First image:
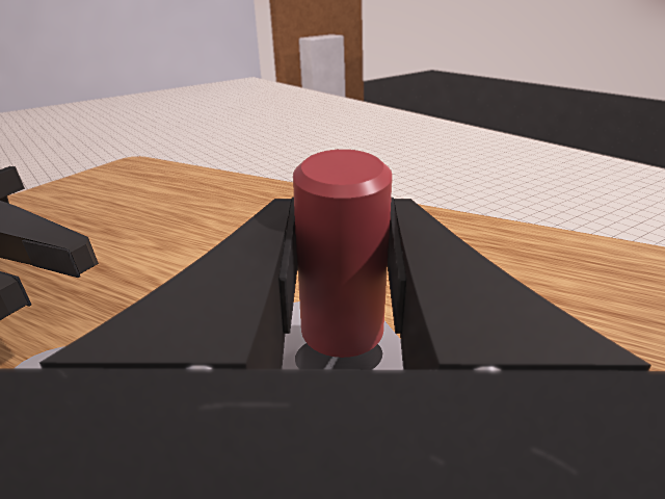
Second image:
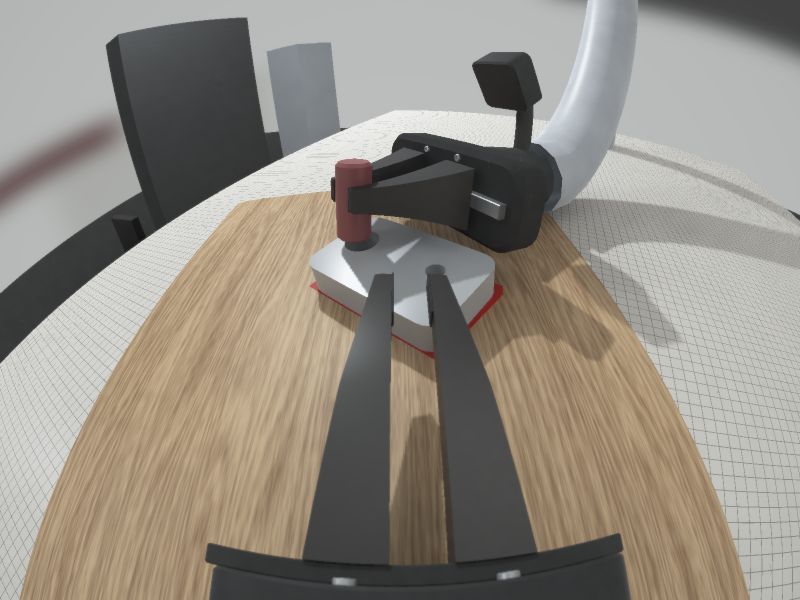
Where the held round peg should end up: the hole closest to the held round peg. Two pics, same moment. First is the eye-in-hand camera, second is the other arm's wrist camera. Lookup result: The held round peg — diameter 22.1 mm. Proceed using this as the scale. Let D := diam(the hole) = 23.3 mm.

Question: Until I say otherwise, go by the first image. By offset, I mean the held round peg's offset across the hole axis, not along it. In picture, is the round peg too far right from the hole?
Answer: Yes
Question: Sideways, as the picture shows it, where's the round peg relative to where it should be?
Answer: Too far right
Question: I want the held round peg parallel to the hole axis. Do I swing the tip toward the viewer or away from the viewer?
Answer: toward
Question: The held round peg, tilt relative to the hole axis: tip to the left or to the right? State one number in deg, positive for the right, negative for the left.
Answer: -3
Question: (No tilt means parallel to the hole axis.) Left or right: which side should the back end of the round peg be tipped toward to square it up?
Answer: Left
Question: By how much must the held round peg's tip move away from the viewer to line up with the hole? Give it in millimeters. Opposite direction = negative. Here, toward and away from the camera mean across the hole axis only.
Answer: -4.2
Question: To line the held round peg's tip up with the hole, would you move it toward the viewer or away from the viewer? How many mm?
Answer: toward, 4.2 mm
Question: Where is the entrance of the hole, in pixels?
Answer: (338, 354)
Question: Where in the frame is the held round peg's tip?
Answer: (342, 332)
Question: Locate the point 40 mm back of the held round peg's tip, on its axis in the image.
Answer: (342, 203)
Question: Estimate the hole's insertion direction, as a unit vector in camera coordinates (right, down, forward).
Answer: [0.07, 0.94, 0.33]
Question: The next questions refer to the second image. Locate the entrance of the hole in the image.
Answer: (362, 240)
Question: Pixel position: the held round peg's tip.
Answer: (354, 237)
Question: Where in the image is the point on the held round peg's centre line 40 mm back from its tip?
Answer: (353, 176)
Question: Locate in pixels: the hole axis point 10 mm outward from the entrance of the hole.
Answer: (359, 227)
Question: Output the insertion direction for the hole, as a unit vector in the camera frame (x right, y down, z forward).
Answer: [0.13, 0.72, 0.68]
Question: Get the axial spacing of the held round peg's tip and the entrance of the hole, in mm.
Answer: 4.1 mm
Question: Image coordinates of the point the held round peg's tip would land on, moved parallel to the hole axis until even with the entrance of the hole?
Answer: (355, 242)
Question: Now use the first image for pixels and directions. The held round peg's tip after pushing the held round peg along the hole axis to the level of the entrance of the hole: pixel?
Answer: (343, 346)
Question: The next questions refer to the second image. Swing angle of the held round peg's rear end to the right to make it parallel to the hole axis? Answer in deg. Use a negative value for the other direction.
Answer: -12
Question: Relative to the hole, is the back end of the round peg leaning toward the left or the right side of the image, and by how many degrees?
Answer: Toward the right side, 12 degrees
